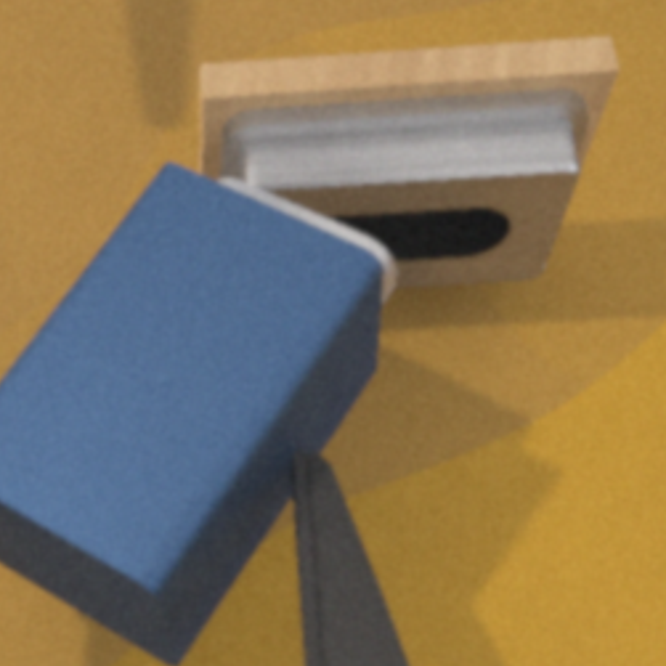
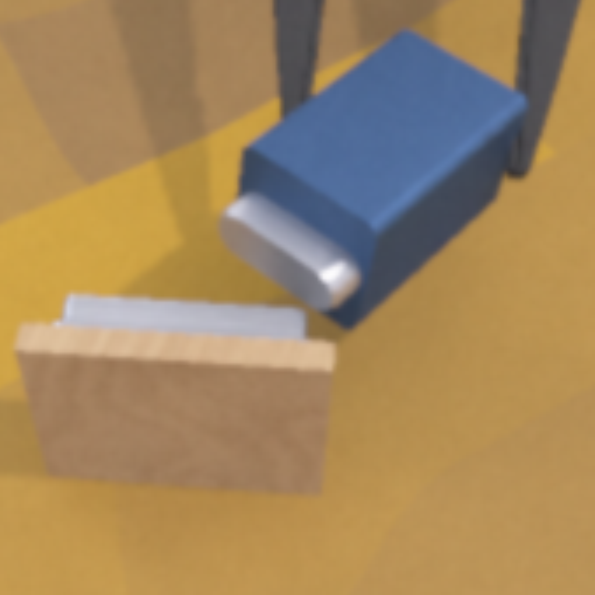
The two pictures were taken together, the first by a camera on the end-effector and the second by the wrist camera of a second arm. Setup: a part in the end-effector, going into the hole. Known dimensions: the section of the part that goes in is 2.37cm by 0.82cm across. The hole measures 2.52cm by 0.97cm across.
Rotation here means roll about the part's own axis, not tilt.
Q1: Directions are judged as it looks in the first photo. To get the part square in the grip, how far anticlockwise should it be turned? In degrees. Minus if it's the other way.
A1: -6
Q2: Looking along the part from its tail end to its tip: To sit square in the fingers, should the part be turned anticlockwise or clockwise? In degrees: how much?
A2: Clockwise, 6°
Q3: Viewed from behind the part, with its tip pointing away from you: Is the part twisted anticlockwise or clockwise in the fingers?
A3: Anticlockwise
